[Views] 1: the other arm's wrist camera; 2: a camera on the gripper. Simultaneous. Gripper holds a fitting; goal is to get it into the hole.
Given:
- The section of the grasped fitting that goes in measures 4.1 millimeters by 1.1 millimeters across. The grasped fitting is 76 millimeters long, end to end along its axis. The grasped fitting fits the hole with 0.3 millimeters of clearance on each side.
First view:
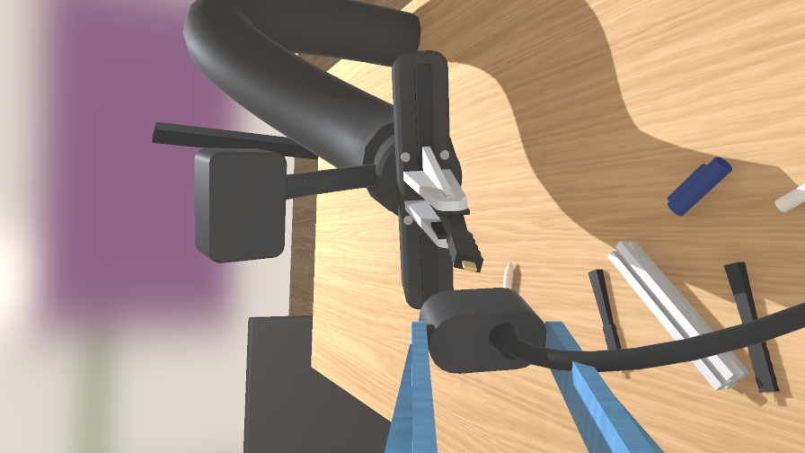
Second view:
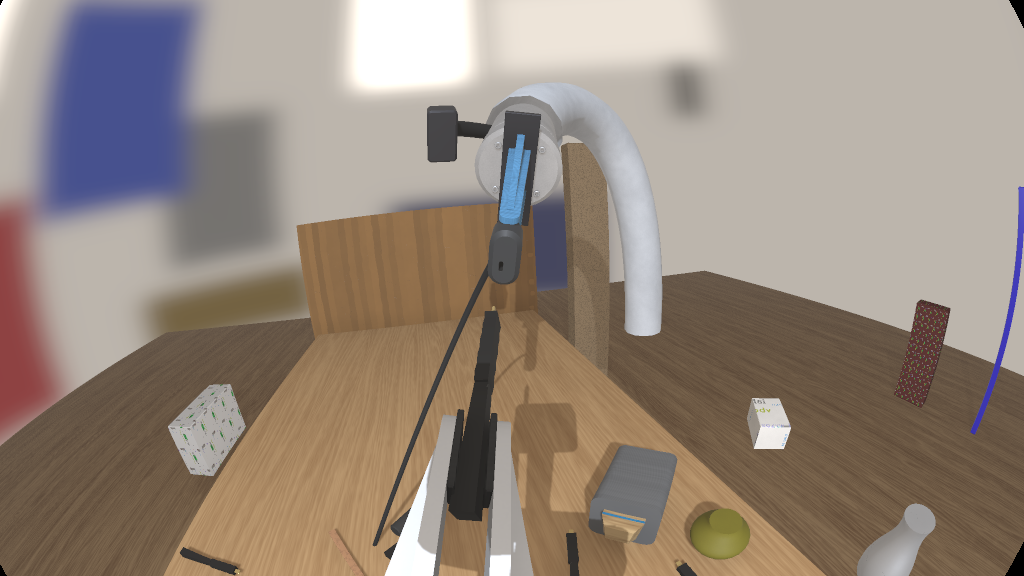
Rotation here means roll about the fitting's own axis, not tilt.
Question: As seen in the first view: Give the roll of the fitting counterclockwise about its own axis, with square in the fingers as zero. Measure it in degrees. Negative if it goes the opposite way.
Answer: -14.8

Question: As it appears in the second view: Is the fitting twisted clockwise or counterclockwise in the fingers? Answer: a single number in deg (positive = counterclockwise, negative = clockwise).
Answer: 14.8

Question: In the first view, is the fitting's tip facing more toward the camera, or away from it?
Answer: Toward

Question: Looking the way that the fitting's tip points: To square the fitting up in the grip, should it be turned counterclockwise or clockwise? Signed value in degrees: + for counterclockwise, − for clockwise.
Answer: -14.8
